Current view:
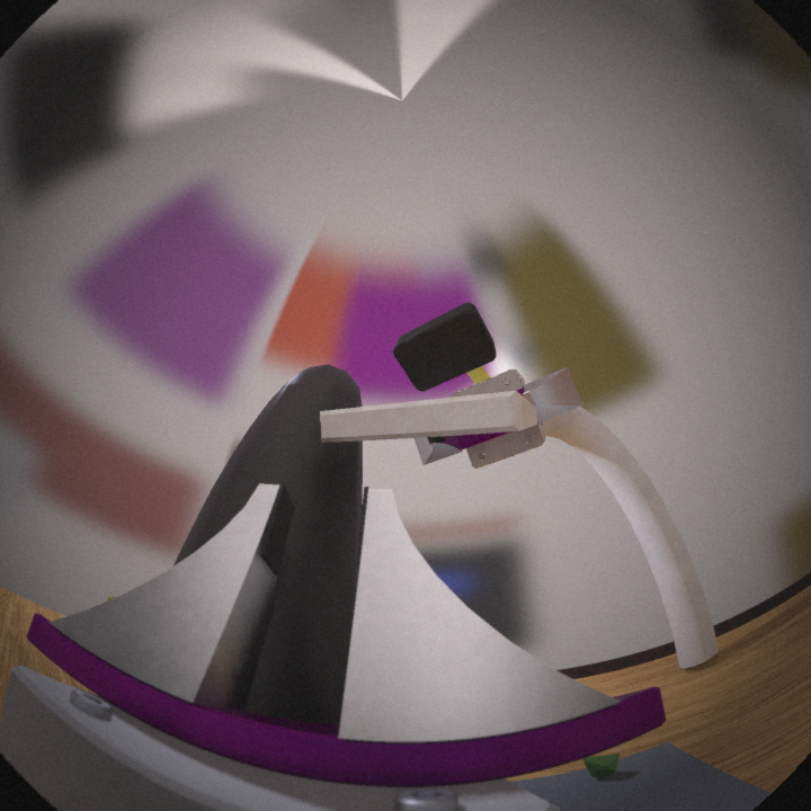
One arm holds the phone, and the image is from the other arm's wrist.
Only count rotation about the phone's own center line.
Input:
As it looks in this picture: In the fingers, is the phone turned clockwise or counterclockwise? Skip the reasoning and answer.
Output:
Clockwise
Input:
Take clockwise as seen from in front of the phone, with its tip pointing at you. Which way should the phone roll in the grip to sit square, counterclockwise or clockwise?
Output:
Counterclockwise
